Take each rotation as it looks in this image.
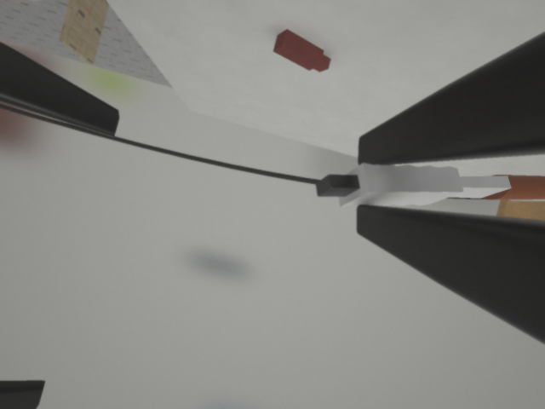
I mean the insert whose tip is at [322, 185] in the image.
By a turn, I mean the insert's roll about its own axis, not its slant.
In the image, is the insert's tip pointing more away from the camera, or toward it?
toward
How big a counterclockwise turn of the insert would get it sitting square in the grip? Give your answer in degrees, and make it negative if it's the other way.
-19
